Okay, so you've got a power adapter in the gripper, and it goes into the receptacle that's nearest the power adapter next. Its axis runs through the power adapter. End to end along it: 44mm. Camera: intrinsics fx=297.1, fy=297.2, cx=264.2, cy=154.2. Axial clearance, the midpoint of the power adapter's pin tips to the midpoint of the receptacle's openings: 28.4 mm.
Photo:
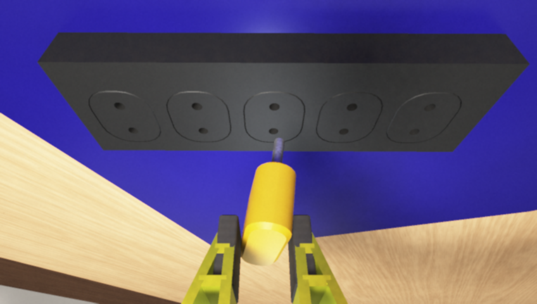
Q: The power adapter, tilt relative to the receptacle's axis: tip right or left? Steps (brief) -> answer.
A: Tip at (275, 154)
30 mm back along its center line: (267, 213)
If it were straight, that would be at (276, 216)
The difference has a component of 9.1 px left
At about 2.57 px/mm, that's 9.1 / 2.57 = 3.5 mm
Its tail end leans asin(3.5 / 30) = 7° that way, so its tip points right
Answer: right
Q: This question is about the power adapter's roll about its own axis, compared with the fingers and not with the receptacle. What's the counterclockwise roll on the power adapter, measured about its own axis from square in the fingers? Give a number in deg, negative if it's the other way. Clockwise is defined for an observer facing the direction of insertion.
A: -10
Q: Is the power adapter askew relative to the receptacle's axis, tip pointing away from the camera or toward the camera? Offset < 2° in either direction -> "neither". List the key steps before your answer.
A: If it were straight, the power adapter would be seen about 54° from end-on
It's seen about 51° from end-on
Its tail end leans 54 - 51 = 3° toward the camera, so its tip points away from the camera
Answer: away
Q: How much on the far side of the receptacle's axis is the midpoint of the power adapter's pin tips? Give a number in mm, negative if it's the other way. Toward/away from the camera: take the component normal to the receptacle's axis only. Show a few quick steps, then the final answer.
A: Tip at (275, 154), receptacle at (273, 119)
Gap along the axis ≈ 28.4 mm
Pushed straight in, it lands at (274, 108)
Its miss has a component of 11.3 px toward the camera
Scale that way ≈ 1.34 px/mm
Offset = 11.3 / 1.34 = 8.4 mm
Answer: -8.4
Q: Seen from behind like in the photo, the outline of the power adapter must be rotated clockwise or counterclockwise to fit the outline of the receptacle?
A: counterclockwise
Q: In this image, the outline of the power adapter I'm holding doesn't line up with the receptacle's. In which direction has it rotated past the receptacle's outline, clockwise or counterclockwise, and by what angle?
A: Clockwise, 9°.
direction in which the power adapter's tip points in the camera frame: [0.13, -0.77, 0.63]
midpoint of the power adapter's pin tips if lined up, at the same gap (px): (274, 164)
